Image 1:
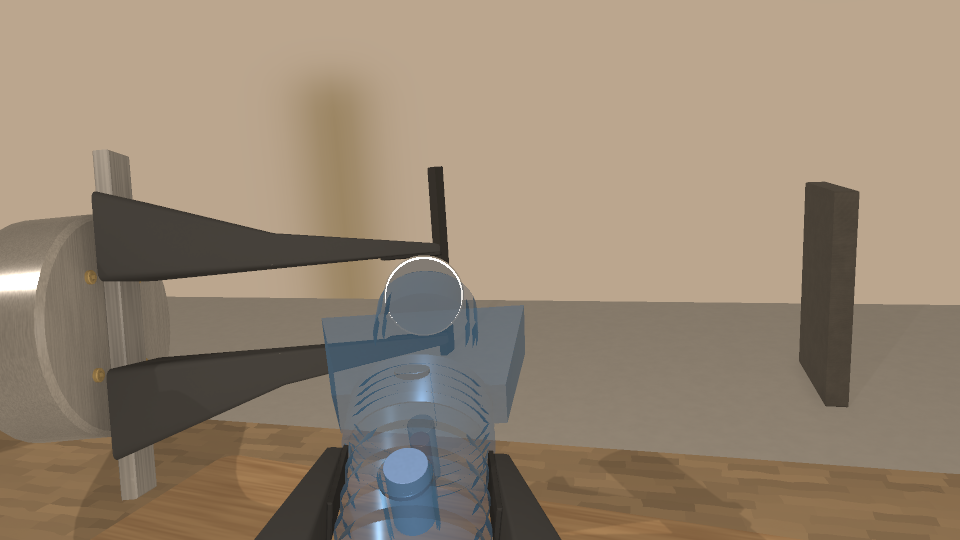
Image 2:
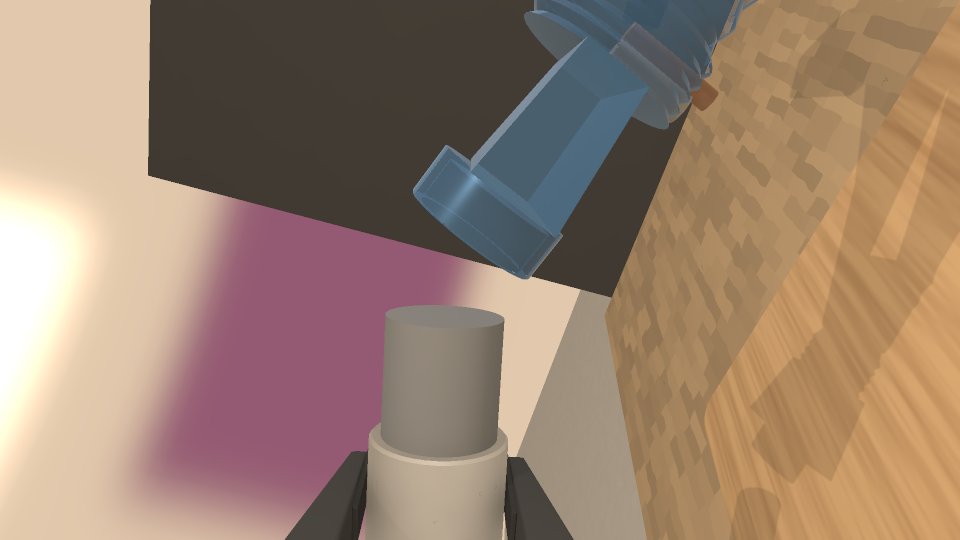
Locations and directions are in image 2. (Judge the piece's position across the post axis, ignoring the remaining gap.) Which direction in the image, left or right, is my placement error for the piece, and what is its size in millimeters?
Right, 4.2 mm

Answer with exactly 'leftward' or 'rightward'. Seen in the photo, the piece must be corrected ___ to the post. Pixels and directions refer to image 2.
leftward

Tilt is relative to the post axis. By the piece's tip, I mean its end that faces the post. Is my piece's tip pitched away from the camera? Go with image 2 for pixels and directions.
Yes.

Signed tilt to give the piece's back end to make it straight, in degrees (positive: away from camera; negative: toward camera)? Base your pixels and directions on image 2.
+6°

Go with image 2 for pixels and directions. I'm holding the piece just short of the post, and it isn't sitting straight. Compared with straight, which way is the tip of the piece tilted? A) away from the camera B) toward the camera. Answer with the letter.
A

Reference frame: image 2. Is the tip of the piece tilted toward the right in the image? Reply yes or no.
no

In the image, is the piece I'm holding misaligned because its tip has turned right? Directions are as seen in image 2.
No

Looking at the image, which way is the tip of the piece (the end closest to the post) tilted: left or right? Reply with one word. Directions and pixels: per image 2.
left

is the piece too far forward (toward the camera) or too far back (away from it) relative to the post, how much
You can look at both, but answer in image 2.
too far back, 0.6 mm

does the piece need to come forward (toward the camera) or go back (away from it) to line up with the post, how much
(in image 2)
forward, 0.6 mm
